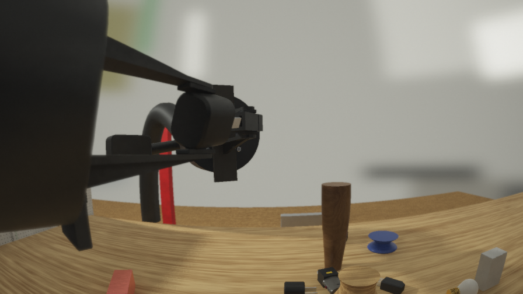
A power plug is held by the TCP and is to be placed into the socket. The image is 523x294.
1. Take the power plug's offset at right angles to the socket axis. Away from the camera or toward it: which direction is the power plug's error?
Toward the camera.
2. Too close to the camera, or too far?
Too close.
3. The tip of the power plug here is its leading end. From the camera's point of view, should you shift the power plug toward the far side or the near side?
The far side
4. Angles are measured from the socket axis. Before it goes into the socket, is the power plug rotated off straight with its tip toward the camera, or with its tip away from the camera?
It's rotated with its tip away from the camera.
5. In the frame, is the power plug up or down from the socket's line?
It's up from the line in the frame.
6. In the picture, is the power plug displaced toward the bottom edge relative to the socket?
No
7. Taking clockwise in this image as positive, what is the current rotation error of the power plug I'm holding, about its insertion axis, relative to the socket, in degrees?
+23°
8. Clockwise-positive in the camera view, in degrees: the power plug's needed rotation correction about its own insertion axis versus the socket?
-23°
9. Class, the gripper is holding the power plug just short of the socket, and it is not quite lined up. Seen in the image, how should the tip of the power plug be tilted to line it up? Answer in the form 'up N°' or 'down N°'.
down 4°
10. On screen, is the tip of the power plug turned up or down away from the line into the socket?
up
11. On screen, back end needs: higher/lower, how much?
Higher, 4°
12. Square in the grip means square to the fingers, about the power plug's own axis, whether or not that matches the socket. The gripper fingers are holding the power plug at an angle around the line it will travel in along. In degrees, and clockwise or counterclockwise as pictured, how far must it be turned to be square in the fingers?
23 degrees, counterclockwise
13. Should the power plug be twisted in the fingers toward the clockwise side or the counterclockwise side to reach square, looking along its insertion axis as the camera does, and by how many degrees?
the counterclockwise side, 23 degrees
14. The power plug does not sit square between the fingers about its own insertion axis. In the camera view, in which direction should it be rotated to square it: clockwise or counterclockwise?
Counterclockwise
